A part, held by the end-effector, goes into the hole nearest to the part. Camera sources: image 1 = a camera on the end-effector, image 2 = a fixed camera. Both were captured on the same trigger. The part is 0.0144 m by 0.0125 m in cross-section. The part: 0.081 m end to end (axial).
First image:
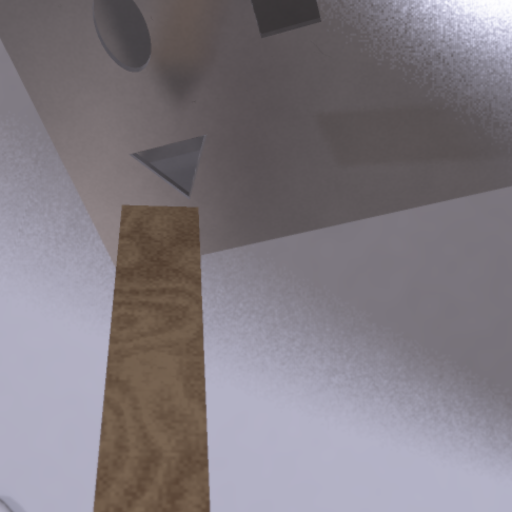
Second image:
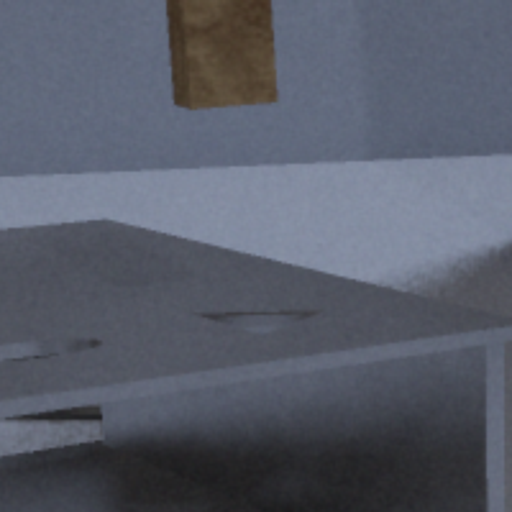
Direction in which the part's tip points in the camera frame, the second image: [0.03, 0.96, 0.29]
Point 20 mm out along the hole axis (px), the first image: (170, 218)
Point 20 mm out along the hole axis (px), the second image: (254, 168)
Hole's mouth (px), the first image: (175, 163)
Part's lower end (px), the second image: (214, 105)
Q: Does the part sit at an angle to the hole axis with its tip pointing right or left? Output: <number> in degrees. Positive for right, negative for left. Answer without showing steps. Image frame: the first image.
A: -2
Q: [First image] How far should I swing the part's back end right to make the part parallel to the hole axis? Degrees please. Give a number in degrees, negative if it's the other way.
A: -2
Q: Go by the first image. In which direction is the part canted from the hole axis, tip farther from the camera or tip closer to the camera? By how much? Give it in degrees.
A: Farther, 1°
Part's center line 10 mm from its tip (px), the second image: (208, 25)
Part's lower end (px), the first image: (159, 223)
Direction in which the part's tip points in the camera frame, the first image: [-0.02, -0.60, 0.80]
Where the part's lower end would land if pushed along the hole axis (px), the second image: (223, 324)
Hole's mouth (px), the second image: (260, 319)
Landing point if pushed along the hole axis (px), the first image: (167, 143)
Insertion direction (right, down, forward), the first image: [0.02, -0.61, 0.79]
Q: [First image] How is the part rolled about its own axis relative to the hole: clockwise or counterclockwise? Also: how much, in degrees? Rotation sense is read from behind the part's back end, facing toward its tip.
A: Clockwise, 20°
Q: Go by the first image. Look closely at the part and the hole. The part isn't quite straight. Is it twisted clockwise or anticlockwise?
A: clockwise
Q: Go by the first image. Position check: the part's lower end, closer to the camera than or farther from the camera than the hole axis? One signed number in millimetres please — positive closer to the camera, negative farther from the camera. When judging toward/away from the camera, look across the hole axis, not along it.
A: 5.2
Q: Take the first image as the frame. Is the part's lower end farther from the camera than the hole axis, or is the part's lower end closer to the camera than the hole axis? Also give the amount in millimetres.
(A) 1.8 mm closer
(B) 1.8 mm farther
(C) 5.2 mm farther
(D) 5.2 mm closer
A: D
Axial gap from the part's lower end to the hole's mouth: 28.4 mm
